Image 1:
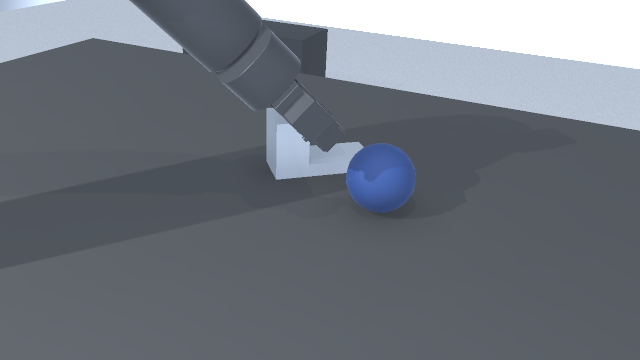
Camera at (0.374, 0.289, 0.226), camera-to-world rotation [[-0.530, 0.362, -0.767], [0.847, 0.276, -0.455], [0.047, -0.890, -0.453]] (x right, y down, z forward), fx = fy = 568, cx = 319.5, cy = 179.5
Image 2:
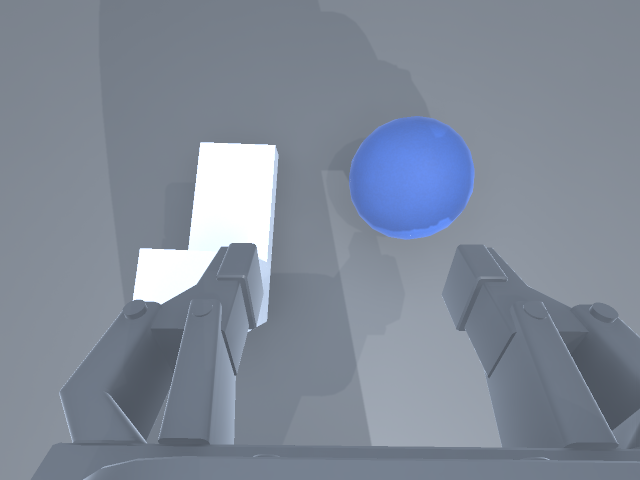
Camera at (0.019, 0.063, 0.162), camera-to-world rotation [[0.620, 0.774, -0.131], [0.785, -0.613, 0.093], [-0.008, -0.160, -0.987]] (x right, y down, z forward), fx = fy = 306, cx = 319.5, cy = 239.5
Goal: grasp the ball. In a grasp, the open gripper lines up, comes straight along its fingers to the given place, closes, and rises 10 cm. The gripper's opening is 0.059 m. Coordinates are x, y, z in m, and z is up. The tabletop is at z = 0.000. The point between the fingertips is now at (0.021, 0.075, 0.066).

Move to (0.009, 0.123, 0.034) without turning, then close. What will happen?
It's held firmly, and lifts cleanly.
